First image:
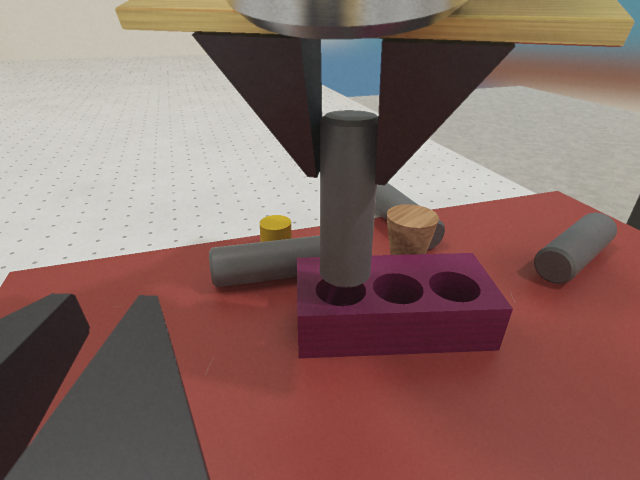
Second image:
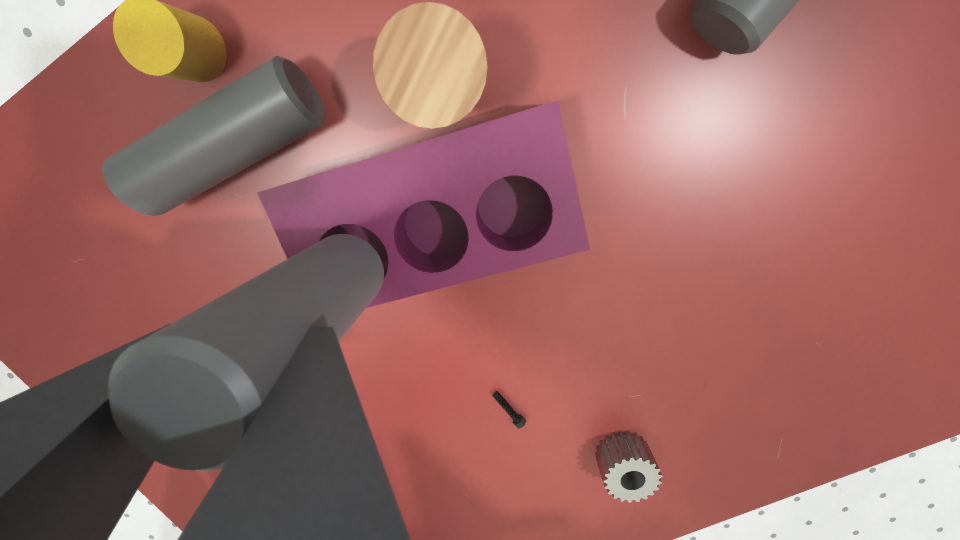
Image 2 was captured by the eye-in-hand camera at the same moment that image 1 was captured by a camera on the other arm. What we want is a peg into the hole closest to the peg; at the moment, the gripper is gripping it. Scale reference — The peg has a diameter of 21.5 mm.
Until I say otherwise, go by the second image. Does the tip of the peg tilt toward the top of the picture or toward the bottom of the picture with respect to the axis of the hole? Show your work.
Tip at (348,269)
50 mm back along its center line: (248,354)
If it were straight, that would be at (253,363)
The difference has a component of 9.8 px toward the top of the picture
At about 5.19 px/mm, that's 9.8 / 5.19 = 1.9 mm
Its back end leans asin(1.9 / 50) = 2° that way, so its tip points toward the bottom of the picture
So: Down
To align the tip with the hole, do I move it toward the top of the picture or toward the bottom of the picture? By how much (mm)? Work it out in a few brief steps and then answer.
Tip at (348,269), hole at (352,259)
Gap along the axis ≈ 8.2 mm
Pushed straight in, it lands at (357,260)
Its miss has a component of 1.0 px toward the bottom of the picture
Scale that way ≈ 3.14 px/mm
Offset = 1.0 / 3.14 = 0.3 mm
So: 0.3 mm up
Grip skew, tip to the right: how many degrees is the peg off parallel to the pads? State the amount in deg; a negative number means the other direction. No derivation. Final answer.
1
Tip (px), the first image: (344,275)
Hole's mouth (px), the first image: (340,289)
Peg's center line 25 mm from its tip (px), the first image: (346,223)
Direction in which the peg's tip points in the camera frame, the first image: [0.00, 0.88, 0.48]
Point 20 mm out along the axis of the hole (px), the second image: (327,283)
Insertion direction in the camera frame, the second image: [0.03, -0.32, 0.95]
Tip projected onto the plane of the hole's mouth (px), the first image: (344,290)
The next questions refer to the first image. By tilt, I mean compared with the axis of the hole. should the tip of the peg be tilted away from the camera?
yes
